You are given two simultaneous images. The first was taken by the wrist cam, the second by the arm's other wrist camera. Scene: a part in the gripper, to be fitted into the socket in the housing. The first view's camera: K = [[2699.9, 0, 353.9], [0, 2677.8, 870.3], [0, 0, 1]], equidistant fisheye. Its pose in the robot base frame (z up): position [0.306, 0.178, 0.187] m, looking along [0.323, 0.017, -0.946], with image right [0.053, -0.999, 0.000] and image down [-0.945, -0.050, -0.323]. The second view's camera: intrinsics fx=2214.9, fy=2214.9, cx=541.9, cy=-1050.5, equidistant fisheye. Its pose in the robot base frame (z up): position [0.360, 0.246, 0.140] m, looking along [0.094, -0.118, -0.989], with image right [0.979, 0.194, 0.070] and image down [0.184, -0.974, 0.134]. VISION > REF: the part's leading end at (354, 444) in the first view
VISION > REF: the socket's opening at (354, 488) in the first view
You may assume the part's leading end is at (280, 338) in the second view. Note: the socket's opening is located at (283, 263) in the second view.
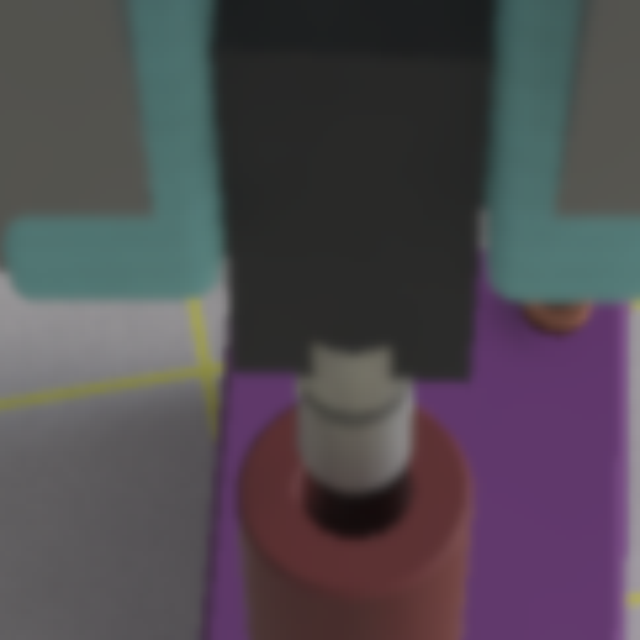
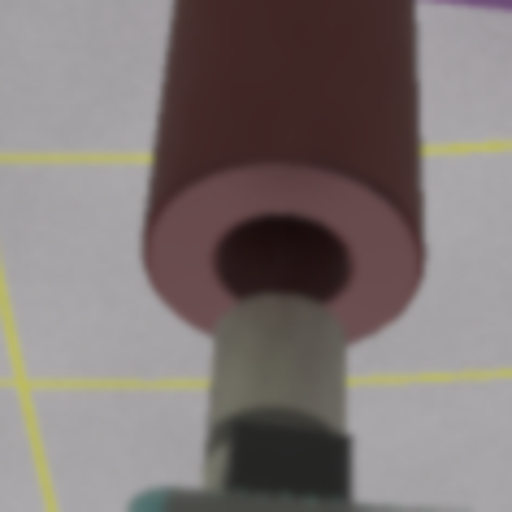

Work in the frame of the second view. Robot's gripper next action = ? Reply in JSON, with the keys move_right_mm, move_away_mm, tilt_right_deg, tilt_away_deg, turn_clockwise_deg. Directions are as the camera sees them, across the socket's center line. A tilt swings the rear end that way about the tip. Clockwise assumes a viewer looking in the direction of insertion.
{"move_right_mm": 0.0, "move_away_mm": 0.0, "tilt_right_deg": 0, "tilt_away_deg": 0, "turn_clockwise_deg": 0}
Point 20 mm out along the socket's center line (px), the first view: (354, 280)
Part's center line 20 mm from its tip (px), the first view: (354, 221)
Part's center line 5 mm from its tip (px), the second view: (276, 423)
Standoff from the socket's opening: 4.7 mm
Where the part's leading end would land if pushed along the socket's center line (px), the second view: (283, 263)
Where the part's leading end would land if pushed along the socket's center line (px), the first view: (354, 488)
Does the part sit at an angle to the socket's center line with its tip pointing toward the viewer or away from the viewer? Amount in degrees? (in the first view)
0°
